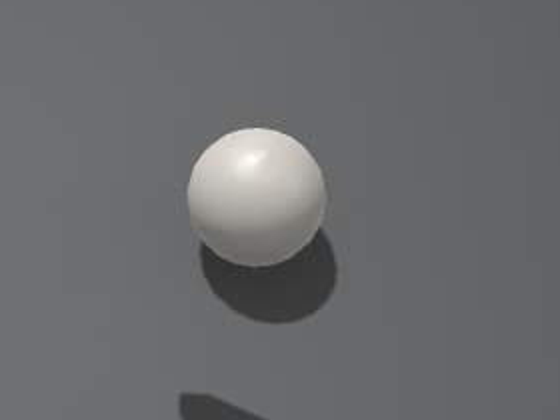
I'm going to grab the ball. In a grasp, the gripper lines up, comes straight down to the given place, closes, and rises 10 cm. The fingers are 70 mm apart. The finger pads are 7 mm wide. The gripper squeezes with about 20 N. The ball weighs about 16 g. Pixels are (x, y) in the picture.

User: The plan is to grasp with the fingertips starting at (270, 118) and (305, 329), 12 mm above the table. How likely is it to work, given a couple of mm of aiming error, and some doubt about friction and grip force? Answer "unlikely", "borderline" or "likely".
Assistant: likely
